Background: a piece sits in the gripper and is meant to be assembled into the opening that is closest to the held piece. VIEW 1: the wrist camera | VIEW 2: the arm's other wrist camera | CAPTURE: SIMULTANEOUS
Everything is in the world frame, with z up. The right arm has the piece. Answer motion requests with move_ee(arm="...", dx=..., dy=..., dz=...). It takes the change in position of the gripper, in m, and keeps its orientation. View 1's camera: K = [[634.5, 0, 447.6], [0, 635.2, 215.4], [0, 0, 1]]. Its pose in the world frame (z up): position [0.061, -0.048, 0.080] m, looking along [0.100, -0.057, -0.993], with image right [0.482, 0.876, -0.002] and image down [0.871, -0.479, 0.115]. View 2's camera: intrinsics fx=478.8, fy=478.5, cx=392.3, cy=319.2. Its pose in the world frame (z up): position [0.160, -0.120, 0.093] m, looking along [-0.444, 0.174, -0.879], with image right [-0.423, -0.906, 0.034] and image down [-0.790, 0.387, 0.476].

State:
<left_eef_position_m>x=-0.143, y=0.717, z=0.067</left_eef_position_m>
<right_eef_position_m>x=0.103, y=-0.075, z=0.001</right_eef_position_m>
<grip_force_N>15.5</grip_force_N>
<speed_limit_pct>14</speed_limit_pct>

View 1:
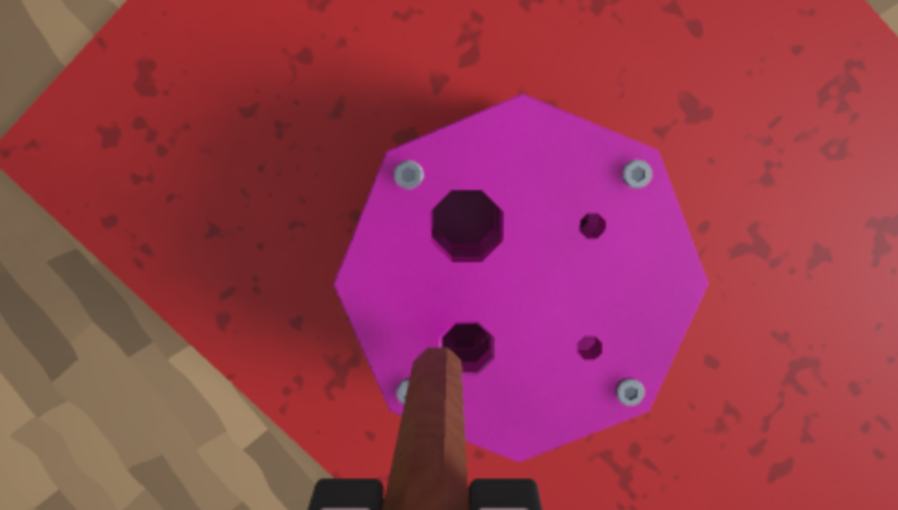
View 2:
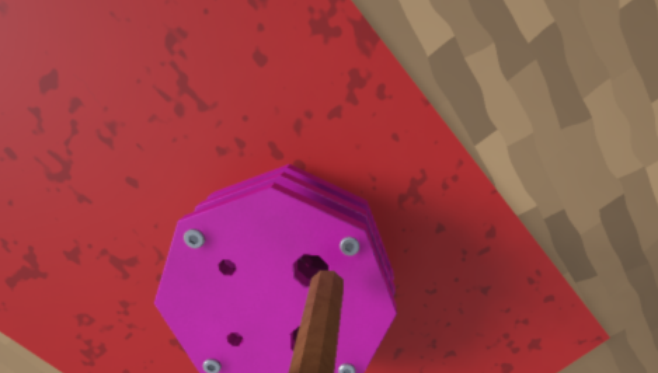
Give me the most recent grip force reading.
15.5 N

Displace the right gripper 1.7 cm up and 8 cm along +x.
move_ee(arm="right", dx=0.080, dy=0.000, dz=0.017)

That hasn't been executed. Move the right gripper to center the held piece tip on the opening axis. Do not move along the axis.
move_ee(arm="right", dx=0.003, dy=0.007, dz=0.000)
